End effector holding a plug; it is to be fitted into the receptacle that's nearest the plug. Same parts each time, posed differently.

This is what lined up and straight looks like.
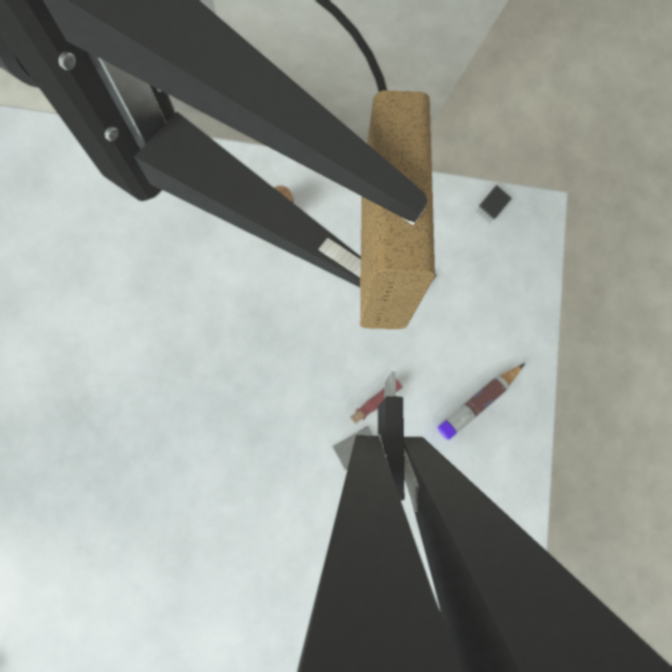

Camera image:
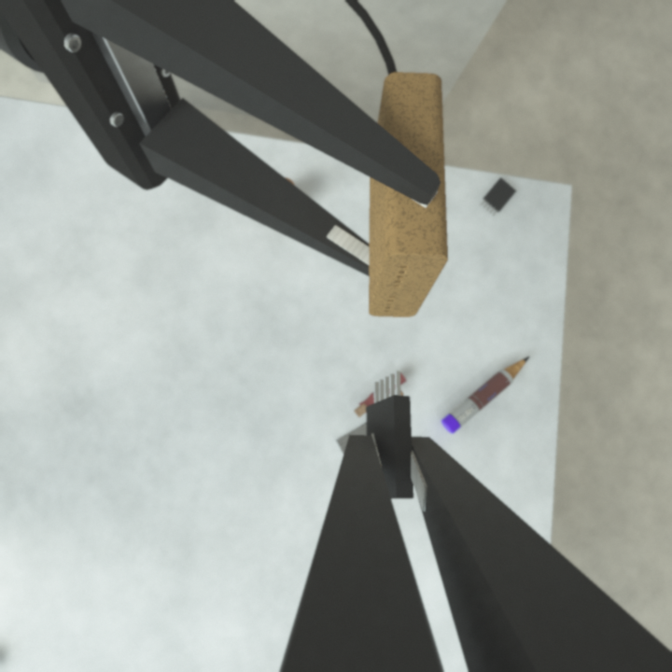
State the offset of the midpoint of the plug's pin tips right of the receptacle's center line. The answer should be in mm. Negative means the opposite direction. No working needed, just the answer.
-4
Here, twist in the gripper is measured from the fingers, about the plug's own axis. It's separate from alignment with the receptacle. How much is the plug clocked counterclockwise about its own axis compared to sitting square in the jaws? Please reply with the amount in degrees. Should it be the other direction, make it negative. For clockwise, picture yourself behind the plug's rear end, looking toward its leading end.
-16.8
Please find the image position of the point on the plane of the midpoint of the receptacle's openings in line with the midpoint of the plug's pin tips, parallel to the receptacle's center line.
[386, 281]
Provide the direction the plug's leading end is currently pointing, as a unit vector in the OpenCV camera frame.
[0.01, -0.96, 0.29]

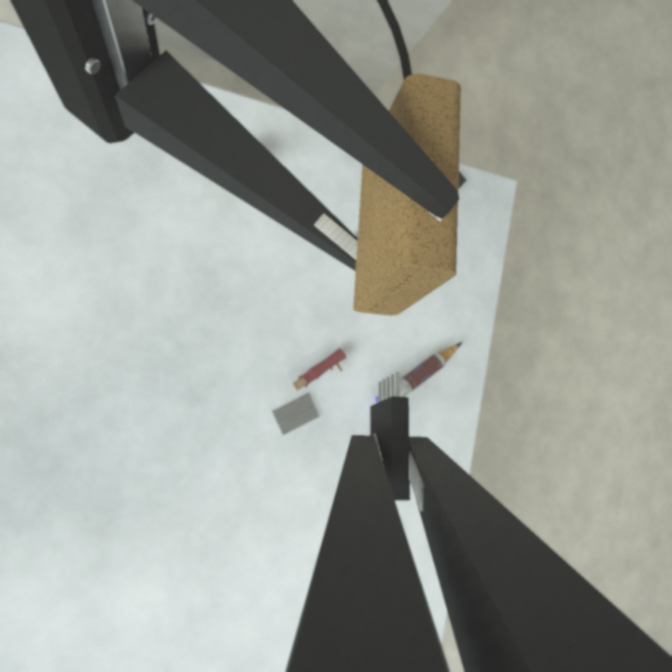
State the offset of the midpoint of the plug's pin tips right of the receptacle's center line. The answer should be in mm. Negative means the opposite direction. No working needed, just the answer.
-2
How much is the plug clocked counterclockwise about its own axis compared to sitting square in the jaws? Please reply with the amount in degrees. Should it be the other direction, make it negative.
-11.4
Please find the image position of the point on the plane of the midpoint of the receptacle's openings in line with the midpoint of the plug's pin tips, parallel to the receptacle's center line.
[392, 283]
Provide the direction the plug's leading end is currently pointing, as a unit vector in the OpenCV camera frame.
[0.02, -0.96, 0.26]

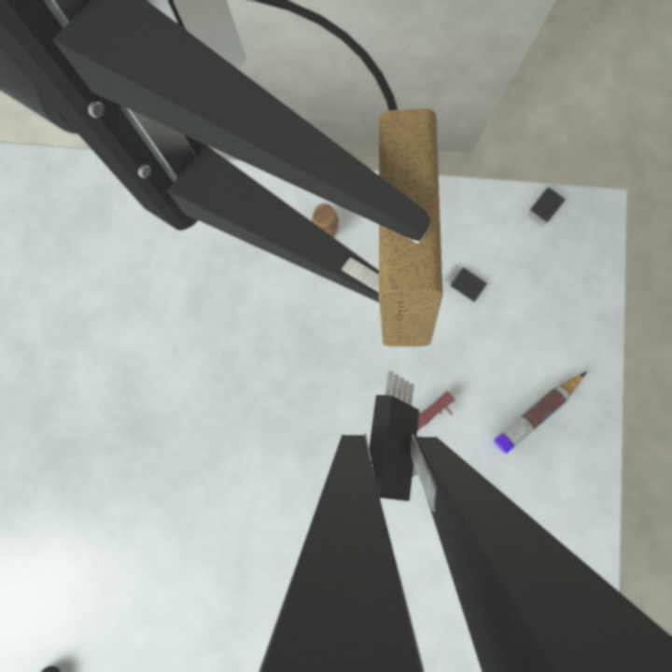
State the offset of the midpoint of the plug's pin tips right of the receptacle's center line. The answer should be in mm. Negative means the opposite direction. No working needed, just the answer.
0
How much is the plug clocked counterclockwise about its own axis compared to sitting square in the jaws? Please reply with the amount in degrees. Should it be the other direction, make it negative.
31.8
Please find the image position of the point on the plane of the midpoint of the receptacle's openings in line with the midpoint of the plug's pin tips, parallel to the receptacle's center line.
[401, 311]
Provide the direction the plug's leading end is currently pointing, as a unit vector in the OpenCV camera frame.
[0.15, -0.95, 0.26]

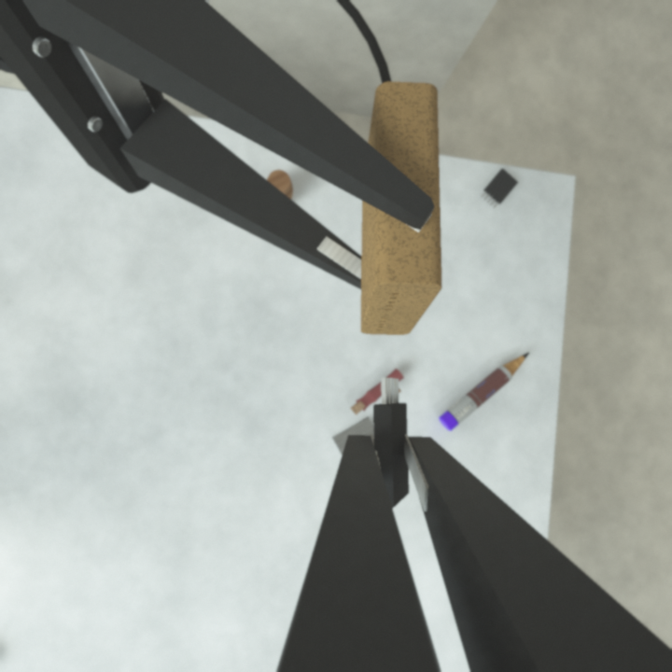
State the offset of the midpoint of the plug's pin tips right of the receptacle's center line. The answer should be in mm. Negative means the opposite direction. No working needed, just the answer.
0
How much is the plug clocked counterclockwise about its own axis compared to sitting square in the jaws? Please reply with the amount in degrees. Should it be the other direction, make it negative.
20.5
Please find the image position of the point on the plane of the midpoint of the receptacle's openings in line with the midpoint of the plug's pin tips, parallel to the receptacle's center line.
[390, 308]
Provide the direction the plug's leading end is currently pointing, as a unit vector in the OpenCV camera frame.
[-0.01, -0.99, 0.11]
